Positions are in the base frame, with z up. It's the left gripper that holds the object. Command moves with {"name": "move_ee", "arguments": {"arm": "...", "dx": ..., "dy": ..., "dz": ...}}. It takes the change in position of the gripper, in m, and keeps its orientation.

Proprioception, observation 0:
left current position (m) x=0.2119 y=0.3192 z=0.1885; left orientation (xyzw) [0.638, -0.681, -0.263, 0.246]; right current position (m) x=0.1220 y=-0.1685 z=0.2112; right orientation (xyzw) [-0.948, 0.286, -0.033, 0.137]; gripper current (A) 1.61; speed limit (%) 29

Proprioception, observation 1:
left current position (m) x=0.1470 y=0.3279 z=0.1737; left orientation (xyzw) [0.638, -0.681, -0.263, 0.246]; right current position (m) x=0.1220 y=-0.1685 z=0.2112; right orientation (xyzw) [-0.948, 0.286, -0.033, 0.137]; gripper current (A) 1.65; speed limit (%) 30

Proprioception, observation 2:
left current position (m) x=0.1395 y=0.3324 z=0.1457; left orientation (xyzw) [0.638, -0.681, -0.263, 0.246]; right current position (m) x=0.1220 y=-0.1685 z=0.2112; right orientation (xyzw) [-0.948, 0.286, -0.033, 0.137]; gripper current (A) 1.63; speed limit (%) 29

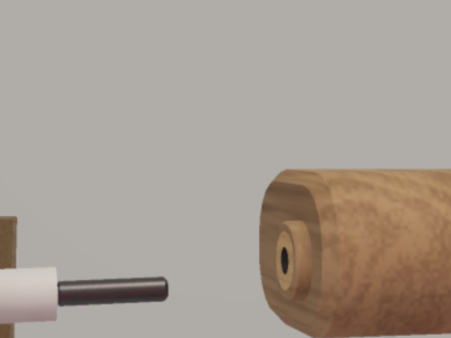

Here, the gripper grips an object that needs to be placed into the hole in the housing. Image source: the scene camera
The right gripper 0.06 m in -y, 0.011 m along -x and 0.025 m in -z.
{"name": "move_ee", "arguments": {"arm": "right", "dx": -0.0110, "dy": -0.0600, "dz": -0.0250}}
